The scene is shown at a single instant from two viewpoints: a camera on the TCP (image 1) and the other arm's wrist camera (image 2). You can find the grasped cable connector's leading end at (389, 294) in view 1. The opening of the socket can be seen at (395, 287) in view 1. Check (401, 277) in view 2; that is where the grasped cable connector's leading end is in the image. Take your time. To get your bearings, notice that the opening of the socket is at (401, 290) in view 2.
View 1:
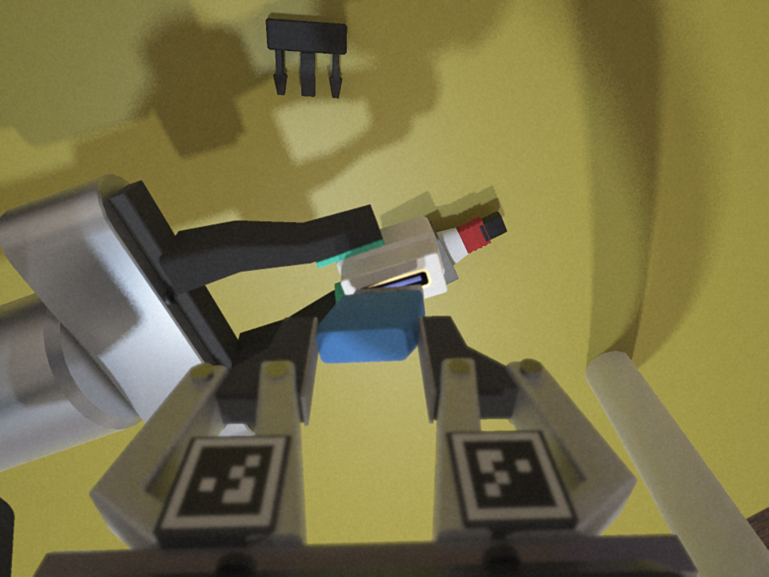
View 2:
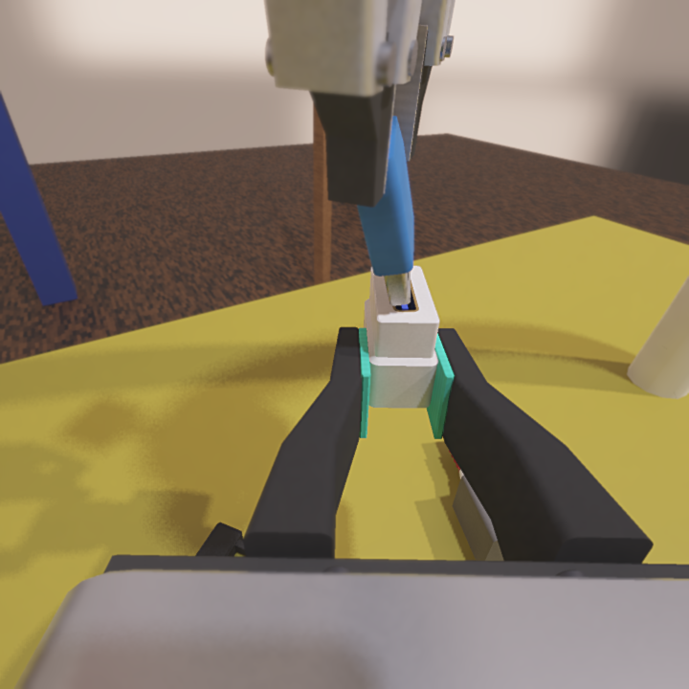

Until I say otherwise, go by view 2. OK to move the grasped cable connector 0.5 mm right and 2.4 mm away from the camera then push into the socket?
No. Tilt the grasped cable connector's back end 13 degrees right and 14 degrees away from the camera, pivoting on its tip. Roll it 8 degrees counterclockwise, as seen from its back end. Then make that move, and push it straight in.
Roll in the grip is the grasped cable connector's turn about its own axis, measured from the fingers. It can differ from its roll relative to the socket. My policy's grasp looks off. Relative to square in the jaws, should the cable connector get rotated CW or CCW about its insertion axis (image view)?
CW
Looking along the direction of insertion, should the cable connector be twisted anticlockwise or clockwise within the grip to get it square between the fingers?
clockwise
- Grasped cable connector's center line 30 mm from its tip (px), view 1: (368, 333)
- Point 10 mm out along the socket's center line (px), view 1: (398, 302)
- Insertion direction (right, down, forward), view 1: [-0.08, -0.50, 0.86]
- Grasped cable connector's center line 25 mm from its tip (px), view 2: (385, 193)
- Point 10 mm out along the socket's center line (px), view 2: (405, 257)
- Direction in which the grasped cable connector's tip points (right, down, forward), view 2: [0.25, 0.67, 0.70]
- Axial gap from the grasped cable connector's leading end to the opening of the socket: 5.1 mm
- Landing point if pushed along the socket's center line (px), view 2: (399, 293)
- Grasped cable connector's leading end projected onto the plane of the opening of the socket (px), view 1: (387, 286)
